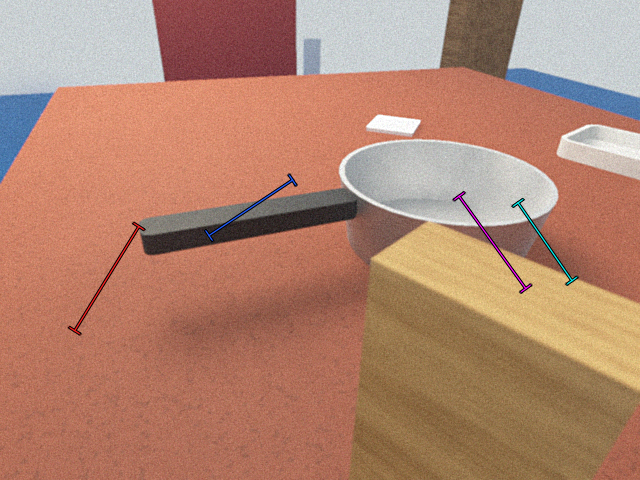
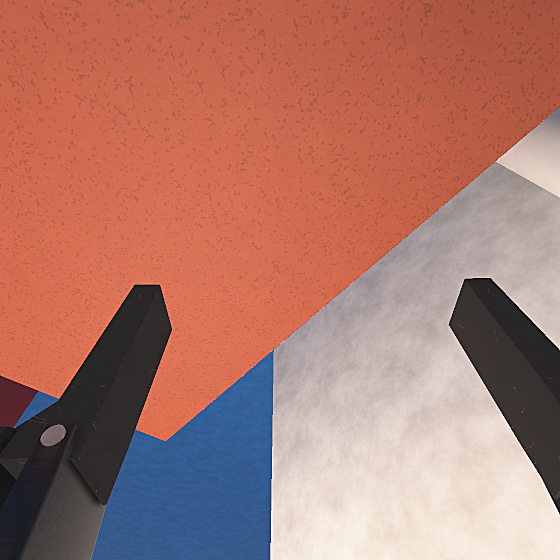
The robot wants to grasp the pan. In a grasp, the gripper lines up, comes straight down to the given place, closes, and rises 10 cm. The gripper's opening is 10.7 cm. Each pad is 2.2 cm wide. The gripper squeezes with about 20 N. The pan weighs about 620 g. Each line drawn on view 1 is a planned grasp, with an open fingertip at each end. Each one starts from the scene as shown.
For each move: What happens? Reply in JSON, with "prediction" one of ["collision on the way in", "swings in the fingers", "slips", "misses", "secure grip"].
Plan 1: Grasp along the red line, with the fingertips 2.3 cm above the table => {"prediction": "misses"}
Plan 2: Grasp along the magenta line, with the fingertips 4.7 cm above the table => {"prediction": "swings in the fingers"}
